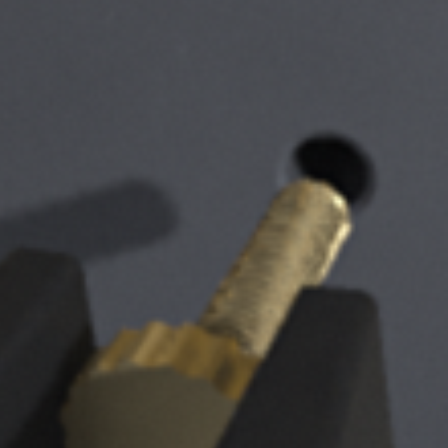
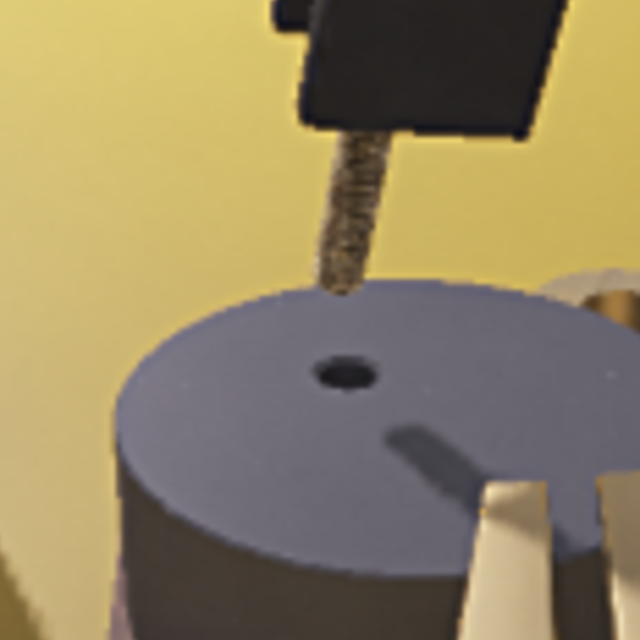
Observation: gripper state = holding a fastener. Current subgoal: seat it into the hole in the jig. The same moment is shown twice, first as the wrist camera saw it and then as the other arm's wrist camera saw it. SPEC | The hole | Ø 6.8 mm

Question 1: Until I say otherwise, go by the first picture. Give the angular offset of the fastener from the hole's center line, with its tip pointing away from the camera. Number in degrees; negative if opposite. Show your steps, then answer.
Tip at [311, 213]
30 mm back along its center line: [186, 430]
If it were straight, that would be at [267, 388]
The difference has a component of 68.6 px away from the camera
At about 13.53 px/mm, that's 68.6 / 13.53 = 5.1 mm
Its tail end leans asin(5.1 / 30) = 10° that way, so its tip points towards the camera
So: -10
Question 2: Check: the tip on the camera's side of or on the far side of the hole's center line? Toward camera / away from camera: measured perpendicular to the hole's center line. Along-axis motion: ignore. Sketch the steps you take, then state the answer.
The first picture: tip at [311, 213], hole at [326, 176]
The second picture: tip at [336, 280], hole at [348, 372]
Let g be the gap along the axis, d the offset away from the first picture's camera, and s the offset to the right in the first picture
s ≈ -0.4 mm
In the first picture it looks 3.0 mm out along the axis: 0.36 g + 0.93 d = 3.0
In the second picture it looks 10.0 mm out along the axis: 0.88 g - 0.05 d + 0.48 s = 10.0
Solving: g = 11.5 mm, d = -1.2 mm
So: camera's side
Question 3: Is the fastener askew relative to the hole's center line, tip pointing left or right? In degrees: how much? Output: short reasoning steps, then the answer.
Tip at [311, 213]
30 mm back along its center line: [186, 430]
If it were straight, that would be at [267, 388]
The difference has a component of 68.9 px left
At about 16.63 px/mm, that's 68.9 / 16.63 = 4.1 mm
Its tail end leans asin(4.1 / 30) = 8° that way, so its tip points right
So: 8° right
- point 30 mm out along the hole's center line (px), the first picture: [288, 329]
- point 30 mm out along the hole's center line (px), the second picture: [350, 122]
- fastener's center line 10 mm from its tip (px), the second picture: [351, 204]
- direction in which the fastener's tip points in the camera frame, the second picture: [-0.20, 0.84, 0.50]
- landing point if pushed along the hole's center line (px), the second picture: [336, 373]
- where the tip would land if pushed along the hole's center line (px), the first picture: [325, 161]
